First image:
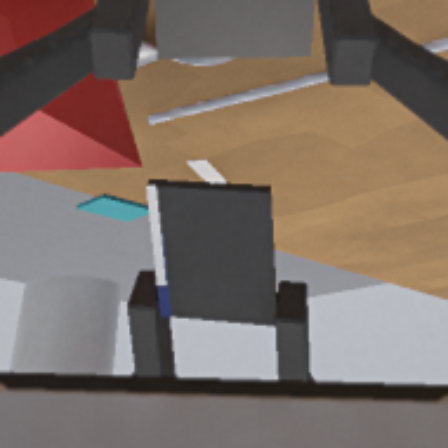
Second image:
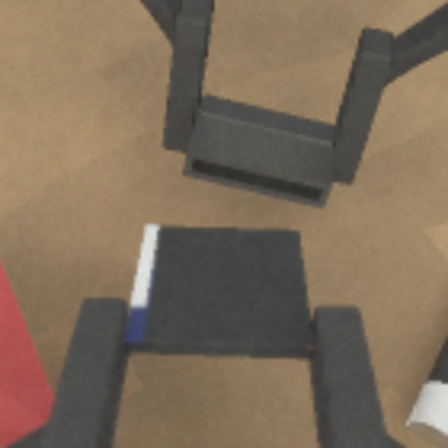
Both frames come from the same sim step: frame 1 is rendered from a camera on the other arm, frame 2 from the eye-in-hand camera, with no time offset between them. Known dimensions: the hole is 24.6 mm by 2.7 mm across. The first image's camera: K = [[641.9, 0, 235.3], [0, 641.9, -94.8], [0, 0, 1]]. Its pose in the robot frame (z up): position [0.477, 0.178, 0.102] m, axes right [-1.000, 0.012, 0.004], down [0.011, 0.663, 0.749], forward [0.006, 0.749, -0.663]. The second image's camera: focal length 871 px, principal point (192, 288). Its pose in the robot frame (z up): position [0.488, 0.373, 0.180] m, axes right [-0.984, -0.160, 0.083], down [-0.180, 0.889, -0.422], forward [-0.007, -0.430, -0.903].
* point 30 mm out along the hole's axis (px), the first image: (231, 169)

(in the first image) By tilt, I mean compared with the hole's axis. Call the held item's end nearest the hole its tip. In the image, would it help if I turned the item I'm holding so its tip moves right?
Yes

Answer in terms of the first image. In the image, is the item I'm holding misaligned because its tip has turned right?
No
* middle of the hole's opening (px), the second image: (256, 179)
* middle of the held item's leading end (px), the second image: (222, 232)

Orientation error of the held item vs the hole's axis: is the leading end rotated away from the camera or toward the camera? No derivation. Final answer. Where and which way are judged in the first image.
away

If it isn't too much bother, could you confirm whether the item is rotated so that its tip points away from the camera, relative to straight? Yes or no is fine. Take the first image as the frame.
Yes
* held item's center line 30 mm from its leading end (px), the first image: (218, 309)
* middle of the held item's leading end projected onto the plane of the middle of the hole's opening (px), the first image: (208, 70)
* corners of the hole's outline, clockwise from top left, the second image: (193, 158), (322, 189), (318, 201), (191, 170)
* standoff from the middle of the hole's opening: 27.2 mm
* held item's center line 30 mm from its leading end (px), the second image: (219, 341)

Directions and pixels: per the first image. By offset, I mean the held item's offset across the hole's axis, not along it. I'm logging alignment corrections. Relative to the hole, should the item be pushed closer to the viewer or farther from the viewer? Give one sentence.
It should be pushed farther from the viewer.

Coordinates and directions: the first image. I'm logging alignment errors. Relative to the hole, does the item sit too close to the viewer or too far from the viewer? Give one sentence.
It sits too close to the viewer.
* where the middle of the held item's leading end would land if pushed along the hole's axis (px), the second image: (239, 145)
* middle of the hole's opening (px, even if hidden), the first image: (233, 48)
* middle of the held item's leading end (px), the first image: (208, 185)

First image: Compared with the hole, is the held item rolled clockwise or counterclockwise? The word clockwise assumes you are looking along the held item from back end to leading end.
counterclockwise

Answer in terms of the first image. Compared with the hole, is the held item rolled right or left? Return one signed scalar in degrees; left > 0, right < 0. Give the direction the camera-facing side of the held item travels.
+11
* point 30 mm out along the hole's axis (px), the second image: (240, 280)

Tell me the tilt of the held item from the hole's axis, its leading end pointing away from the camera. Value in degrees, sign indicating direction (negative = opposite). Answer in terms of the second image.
+9

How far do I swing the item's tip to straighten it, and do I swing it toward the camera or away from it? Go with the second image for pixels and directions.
9°, toward the camera
